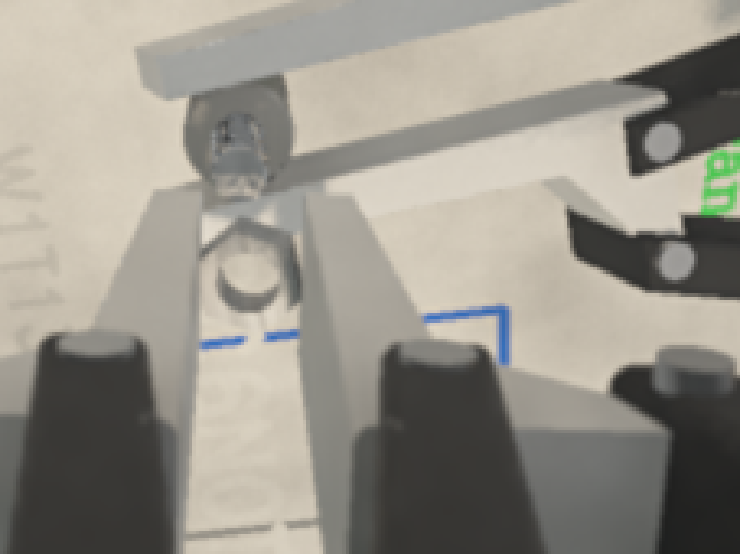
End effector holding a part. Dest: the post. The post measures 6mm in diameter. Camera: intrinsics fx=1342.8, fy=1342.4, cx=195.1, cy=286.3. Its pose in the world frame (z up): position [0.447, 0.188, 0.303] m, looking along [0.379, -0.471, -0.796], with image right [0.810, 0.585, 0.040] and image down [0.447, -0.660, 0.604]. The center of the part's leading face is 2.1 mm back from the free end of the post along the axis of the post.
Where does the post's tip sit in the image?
(238,174)

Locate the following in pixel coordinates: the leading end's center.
(252,265)

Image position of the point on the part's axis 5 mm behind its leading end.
(247,283)

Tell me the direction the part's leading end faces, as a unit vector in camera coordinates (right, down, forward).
[0.14, -0.39, 0.91]

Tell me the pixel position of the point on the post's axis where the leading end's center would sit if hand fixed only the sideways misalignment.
(238,178)

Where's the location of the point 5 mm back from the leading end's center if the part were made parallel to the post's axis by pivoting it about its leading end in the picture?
(253,278)

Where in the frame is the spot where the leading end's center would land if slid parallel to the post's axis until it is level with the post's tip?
(252,259)

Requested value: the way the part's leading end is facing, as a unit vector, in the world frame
[0.28, -0.09, -0.95]

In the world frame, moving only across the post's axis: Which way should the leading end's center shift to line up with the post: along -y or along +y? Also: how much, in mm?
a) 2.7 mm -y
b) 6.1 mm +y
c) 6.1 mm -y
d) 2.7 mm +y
b

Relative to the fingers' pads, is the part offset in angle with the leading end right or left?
Right

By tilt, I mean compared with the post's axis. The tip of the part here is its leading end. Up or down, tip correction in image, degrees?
Down 6°

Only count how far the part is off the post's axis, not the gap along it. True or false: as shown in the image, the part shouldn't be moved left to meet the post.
False

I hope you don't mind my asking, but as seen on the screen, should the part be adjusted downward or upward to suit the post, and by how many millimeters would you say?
Upward, 9.0 mm

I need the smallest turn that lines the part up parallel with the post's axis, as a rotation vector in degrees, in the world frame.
[-8, 1, -3]
